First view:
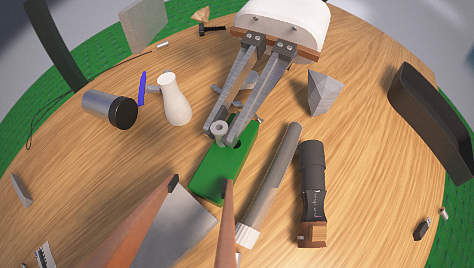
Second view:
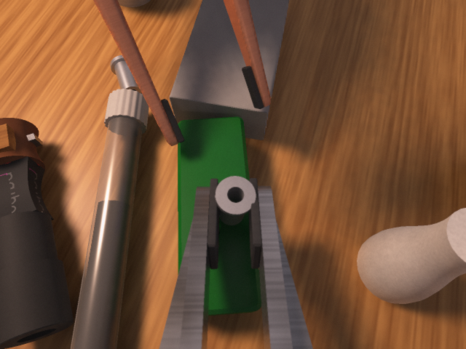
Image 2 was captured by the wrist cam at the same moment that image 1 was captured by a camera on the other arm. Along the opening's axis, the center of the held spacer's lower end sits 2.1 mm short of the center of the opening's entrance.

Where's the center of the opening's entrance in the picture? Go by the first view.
[235, 143]
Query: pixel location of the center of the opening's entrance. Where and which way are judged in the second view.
[207, 228]
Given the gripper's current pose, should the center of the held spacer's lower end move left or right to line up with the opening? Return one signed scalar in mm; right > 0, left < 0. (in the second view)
-9
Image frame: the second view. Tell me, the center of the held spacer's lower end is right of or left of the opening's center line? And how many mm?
Right, 9 mm
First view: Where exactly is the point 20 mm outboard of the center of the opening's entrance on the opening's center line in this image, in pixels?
[235, 128]
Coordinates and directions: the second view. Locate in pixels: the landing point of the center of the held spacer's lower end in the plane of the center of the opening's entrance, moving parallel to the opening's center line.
[231, 214]
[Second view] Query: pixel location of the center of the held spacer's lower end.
[231, 212]
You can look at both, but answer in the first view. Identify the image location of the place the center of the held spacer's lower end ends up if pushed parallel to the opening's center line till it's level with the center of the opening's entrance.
[222, 143]
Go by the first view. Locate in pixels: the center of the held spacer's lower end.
[222, 142]
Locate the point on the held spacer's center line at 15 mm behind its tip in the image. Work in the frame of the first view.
[219, 130]
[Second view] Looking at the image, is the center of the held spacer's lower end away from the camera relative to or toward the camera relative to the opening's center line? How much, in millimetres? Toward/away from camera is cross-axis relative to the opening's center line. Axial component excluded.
Away, 4 mm
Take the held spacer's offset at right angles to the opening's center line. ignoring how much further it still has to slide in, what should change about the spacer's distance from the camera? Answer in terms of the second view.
make it closer
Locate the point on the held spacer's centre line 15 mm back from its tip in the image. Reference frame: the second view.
[234, 198]
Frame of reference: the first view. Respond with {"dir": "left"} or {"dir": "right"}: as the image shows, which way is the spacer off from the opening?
{"dir": "left"}
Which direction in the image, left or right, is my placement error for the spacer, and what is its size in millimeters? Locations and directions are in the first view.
Left, 10 mm
